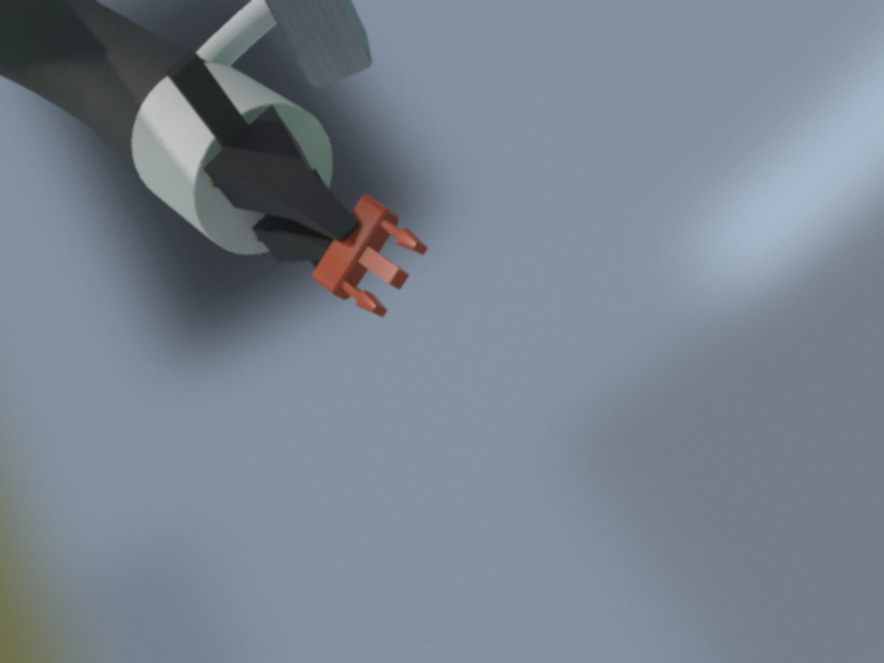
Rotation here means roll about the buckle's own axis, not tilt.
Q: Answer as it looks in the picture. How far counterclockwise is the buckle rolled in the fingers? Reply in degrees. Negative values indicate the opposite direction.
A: 19
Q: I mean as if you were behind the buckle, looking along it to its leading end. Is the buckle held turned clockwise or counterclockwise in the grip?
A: clockwise
